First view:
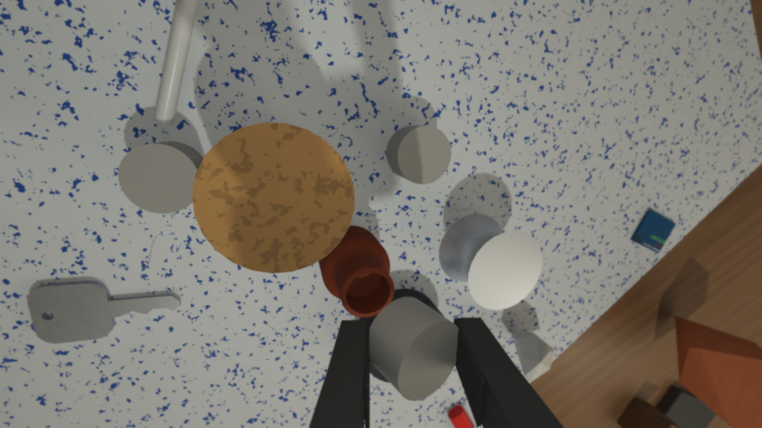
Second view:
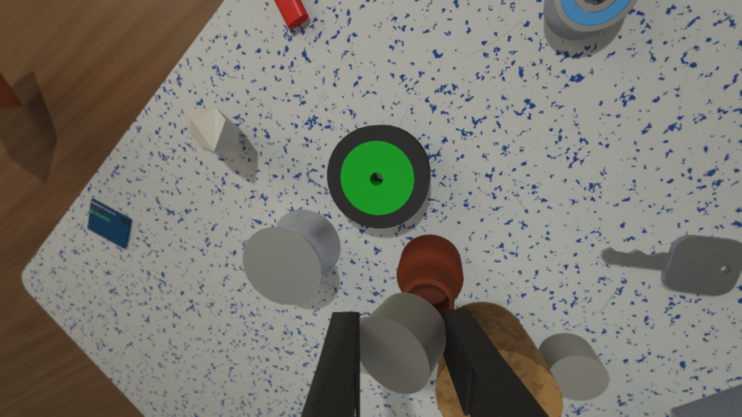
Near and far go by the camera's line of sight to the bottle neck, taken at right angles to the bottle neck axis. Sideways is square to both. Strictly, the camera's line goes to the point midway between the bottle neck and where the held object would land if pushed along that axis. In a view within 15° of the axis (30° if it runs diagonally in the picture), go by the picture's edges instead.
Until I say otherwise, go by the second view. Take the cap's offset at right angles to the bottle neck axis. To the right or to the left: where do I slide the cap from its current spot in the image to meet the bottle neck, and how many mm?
To the right, 5 mm

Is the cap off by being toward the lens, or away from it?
Toward the lens, 3 mm.

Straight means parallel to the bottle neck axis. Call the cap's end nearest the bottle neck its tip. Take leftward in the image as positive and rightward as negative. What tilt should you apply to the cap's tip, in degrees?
19°
